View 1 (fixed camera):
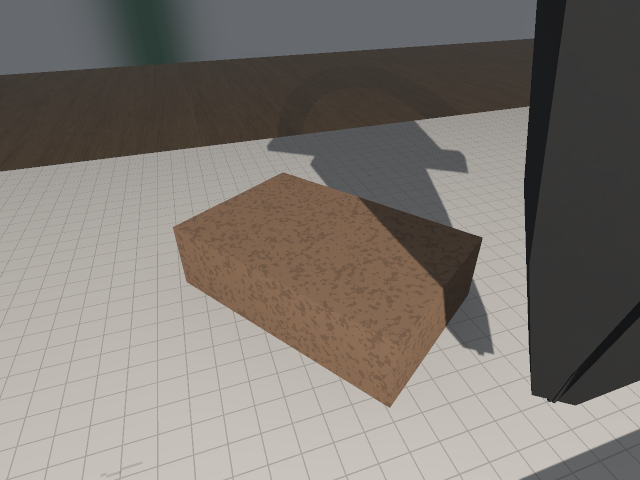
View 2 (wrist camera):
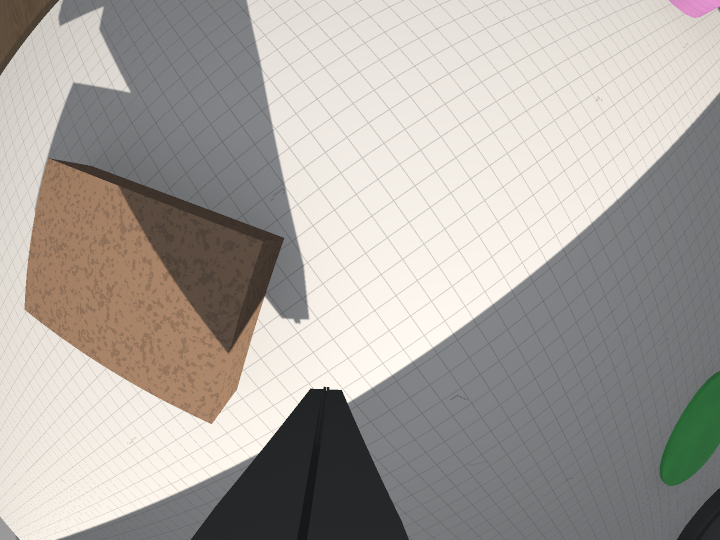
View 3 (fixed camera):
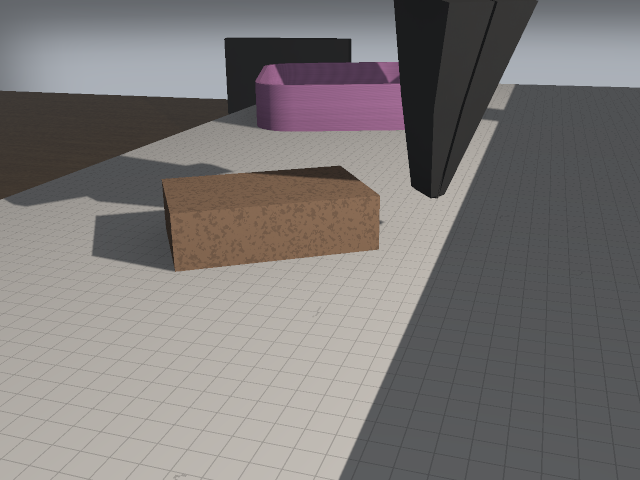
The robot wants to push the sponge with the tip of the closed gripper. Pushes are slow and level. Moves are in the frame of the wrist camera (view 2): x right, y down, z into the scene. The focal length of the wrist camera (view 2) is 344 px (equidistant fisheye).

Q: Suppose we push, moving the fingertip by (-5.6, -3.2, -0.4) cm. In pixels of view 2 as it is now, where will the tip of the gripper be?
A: (168, 309)

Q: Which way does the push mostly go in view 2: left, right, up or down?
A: left

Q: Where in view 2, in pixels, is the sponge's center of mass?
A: (131, 277)

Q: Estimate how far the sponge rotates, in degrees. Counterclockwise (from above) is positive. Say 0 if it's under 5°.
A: 0

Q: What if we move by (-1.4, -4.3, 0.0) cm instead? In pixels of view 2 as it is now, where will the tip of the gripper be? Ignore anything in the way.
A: (282, 278)

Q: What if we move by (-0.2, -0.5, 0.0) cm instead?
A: (320, 390)

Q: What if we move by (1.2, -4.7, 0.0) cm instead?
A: (363, 265)

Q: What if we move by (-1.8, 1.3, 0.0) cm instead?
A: (278, 434)
